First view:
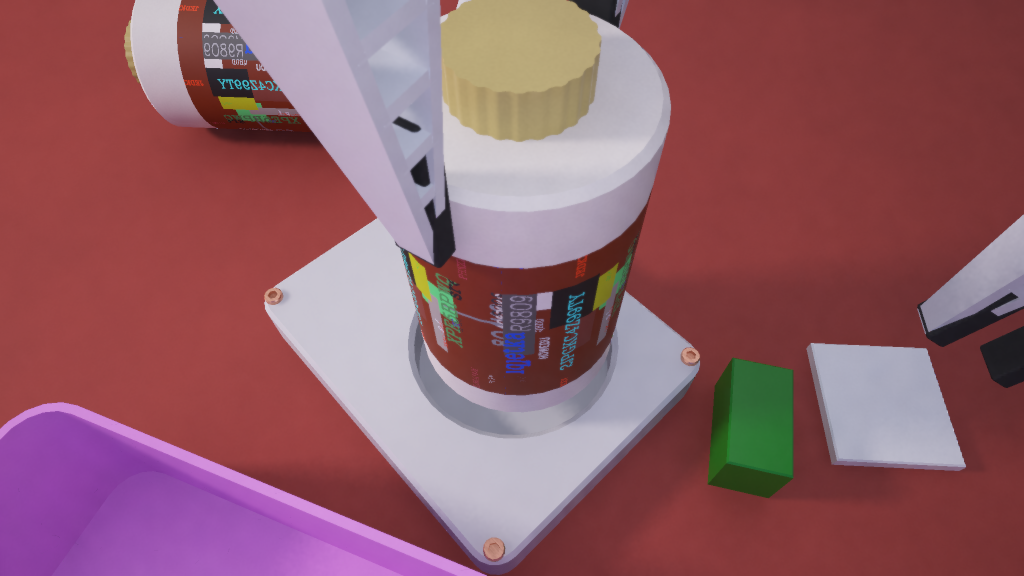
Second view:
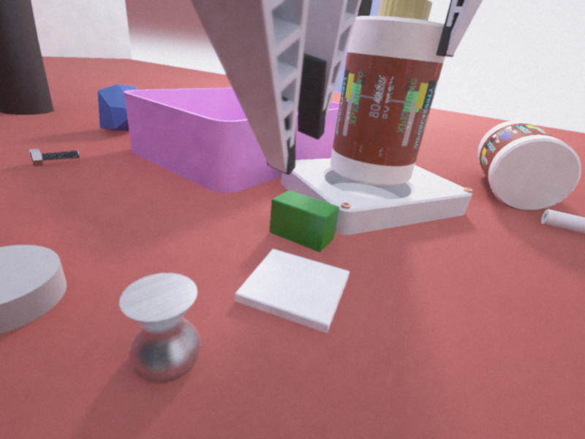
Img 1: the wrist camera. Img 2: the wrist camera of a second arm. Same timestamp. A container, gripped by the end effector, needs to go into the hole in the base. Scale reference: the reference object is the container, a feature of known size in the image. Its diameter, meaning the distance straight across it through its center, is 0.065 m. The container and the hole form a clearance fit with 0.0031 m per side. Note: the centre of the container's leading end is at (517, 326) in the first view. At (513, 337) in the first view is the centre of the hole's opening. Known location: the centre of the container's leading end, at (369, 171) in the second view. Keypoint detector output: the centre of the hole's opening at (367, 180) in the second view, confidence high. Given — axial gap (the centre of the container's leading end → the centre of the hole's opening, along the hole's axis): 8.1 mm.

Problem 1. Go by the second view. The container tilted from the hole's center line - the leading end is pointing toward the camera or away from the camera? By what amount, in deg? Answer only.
0°

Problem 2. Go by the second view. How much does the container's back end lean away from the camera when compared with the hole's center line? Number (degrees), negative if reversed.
0

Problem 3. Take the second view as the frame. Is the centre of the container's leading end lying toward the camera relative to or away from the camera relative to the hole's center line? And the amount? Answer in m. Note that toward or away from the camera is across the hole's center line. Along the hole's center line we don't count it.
Toward, 0.0016 m

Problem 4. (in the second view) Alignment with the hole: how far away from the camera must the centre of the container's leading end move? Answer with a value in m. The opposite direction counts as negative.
0.0016
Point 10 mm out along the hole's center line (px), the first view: (513, 323)
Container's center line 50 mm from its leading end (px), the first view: (518, 239)
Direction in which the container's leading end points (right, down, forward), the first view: [0.00, 0.54, 0.84]
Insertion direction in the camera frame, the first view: [0.00, 0.54, 0.84]
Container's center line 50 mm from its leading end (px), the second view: (383, 106)
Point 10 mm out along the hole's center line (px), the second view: (370, 168)
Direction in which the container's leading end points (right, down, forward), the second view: [-0.10, 0.88, 0.47]
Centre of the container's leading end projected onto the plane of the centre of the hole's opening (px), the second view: (367, 180)
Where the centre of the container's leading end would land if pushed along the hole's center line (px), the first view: (517, 337)

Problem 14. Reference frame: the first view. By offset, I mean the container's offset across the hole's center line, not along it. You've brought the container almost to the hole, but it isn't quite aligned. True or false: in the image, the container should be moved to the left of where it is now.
True

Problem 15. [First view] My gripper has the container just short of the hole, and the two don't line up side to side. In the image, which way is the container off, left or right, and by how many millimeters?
Right, 1.6 mm
